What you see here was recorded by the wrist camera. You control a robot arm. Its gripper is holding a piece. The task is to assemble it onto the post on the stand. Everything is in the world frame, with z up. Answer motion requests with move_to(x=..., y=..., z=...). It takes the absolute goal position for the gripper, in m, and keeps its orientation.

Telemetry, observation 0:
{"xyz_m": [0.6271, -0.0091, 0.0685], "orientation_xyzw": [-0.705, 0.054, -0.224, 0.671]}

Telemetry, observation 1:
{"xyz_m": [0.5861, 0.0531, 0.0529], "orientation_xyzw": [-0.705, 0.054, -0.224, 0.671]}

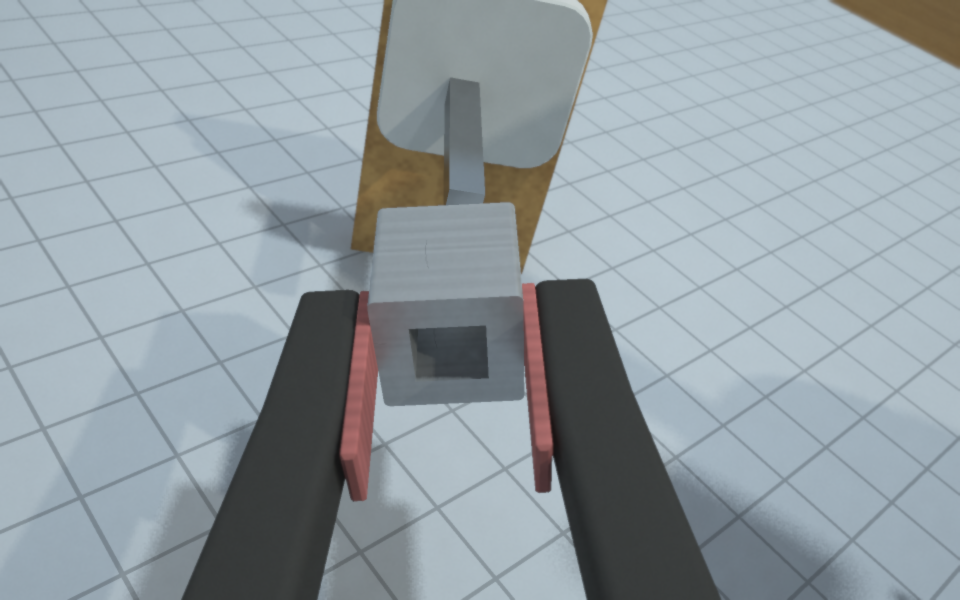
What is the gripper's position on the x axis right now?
0.5861

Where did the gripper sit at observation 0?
[0.6271, -0.0091, 0.0685]
